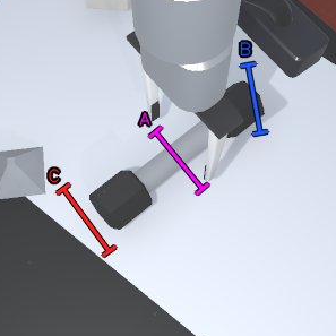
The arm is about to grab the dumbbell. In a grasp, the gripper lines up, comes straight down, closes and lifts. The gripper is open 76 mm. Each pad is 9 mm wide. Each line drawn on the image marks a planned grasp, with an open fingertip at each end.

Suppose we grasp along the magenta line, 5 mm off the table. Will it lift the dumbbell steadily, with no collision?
Yes
